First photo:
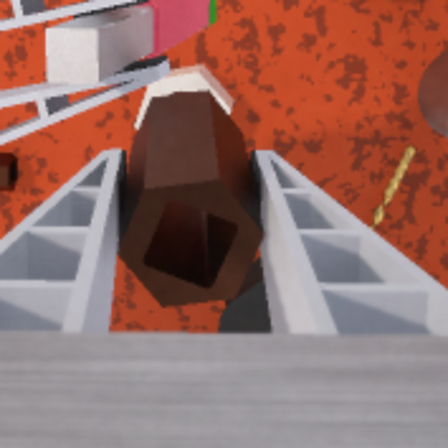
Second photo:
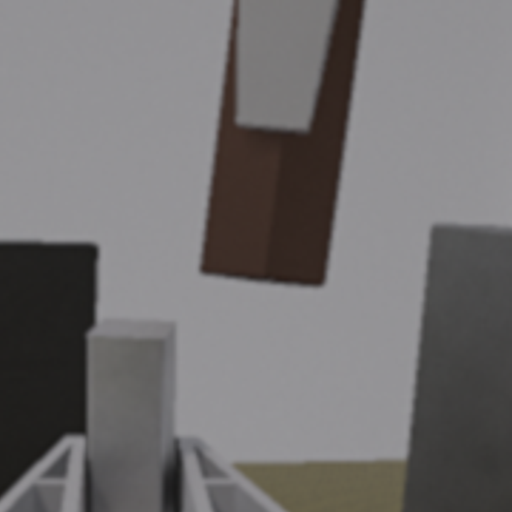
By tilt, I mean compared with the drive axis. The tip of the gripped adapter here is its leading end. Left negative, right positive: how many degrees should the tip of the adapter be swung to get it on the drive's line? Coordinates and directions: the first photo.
14°
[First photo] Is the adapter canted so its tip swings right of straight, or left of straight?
Left
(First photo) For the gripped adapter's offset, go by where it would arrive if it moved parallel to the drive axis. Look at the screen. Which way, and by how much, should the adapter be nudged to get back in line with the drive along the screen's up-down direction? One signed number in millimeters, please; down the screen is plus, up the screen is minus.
-13.2 mm
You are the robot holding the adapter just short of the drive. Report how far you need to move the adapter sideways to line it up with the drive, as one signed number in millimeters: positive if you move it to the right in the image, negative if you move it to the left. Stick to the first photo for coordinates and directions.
-21.1 mm
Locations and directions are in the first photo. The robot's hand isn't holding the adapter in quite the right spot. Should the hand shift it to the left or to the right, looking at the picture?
It should shift it to the left.
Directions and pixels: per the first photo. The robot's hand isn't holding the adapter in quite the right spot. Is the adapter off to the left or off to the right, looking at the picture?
It's off to the right.
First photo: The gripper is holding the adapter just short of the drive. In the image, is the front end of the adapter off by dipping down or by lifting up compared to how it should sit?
up
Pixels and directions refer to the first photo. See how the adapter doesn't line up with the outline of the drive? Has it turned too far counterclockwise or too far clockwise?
clockwise
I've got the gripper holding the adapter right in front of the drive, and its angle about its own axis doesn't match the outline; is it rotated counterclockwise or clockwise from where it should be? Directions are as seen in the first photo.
It's rotated 22° clockwise from where it should be.
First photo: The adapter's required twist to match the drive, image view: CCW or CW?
CCW
